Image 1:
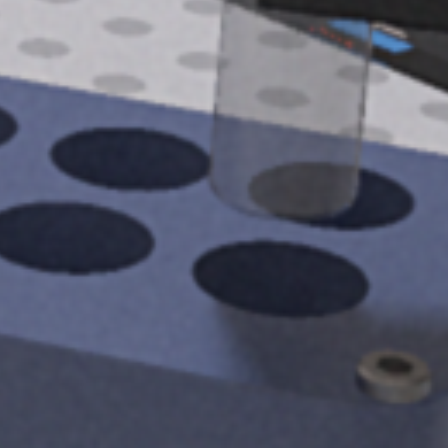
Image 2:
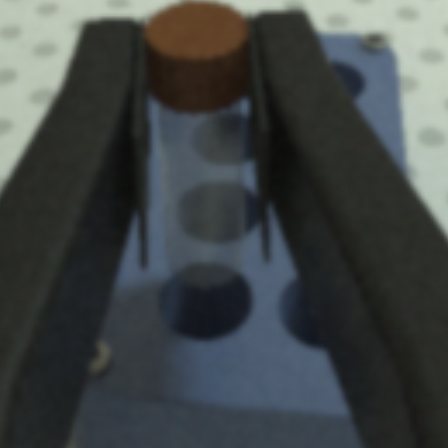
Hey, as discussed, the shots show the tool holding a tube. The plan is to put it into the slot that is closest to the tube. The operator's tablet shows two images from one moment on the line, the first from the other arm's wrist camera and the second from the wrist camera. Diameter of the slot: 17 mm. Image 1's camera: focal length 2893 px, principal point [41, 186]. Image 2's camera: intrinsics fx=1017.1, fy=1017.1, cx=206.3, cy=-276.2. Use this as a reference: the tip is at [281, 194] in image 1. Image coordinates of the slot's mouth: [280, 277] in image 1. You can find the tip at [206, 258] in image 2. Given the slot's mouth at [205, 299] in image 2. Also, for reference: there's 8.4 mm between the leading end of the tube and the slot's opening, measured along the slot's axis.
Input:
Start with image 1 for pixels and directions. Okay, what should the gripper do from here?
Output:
It's lined up and straight, so push it straight in.
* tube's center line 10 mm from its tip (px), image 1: [290, 96]
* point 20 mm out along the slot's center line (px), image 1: [300, 82]
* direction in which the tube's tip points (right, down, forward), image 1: [-0.05, 0.92, 0.40]
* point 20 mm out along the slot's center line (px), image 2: [201, 207]
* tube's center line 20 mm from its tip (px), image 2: [202, 162]
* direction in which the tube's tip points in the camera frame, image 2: [0.03, 0.96, 0.28]
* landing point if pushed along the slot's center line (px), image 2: [207, 296]
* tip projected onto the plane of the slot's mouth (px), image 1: [273, 275]
